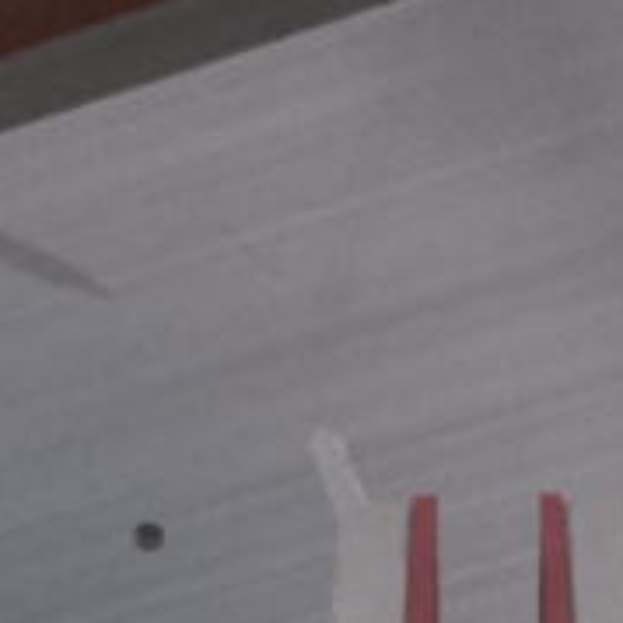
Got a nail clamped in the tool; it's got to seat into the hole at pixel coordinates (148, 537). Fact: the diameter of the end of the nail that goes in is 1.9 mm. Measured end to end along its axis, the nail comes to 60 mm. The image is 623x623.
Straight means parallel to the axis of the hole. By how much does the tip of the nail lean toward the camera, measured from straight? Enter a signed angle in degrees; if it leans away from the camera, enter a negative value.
-6°

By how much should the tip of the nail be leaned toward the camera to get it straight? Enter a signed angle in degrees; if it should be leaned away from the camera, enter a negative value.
6°

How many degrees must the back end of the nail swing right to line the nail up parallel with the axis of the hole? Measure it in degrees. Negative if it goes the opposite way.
-11

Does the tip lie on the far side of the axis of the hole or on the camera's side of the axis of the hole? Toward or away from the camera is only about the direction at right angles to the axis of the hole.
camera's side
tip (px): (318, 428)
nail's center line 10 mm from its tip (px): (342, 485)
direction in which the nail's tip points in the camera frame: [-0.20, -0.38, 0.90]

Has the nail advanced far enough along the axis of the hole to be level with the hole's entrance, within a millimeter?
no
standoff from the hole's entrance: 9.8 mm
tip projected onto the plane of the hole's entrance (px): (325, 370)
